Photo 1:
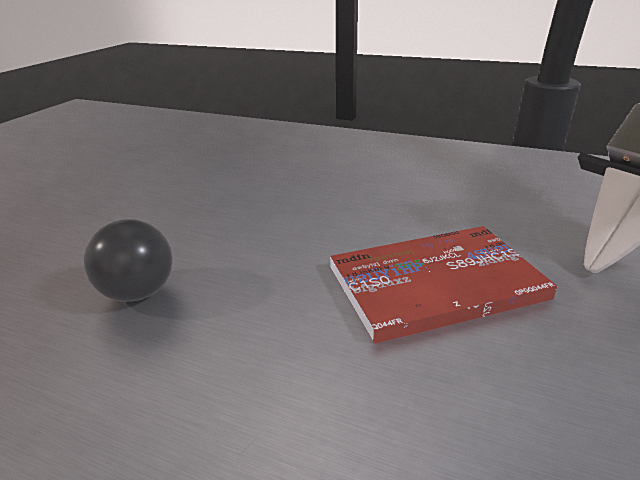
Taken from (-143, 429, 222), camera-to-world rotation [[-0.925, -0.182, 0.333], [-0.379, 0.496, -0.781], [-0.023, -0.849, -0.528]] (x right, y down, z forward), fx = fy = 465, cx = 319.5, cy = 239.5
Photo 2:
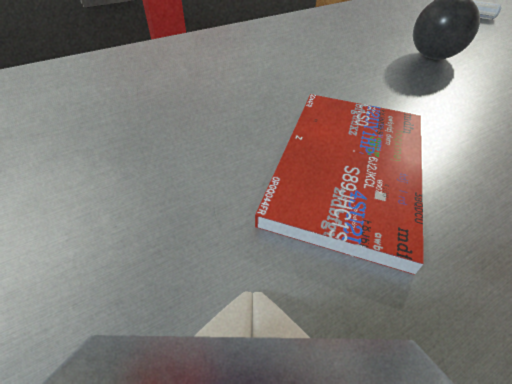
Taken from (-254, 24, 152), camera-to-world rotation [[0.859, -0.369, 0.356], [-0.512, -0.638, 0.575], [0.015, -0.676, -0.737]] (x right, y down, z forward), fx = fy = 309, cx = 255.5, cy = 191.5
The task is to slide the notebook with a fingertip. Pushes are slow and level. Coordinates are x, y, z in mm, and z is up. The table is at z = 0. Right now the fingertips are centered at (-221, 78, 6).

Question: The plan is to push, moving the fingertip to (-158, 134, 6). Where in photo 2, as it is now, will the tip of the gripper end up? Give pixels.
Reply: (292, 181)

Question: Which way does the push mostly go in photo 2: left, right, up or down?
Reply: up

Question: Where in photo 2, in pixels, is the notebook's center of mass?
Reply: (350, 163)

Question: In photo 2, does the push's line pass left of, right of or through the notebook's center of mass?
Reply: Left of it

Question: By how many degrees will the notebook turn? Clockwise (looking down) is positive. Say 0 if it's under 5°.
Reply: 12
